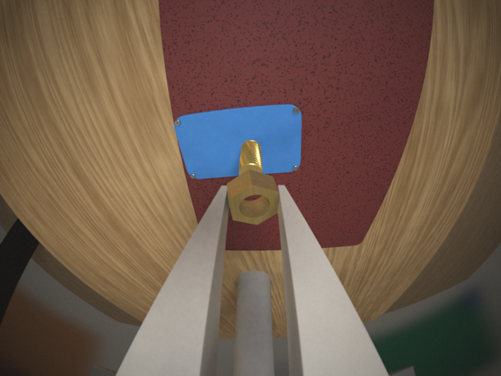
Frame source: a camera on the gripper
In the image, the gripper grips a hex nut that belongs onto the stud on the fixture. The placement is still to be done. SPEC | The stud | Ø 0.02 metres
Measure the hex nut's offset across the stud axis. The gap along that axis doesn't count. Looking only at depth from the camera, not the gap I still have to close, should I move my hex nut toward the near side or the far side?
Toward the far side.
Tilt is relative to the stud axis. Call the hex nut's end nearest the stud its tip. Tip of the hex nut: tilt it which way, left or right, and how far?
8° to the right
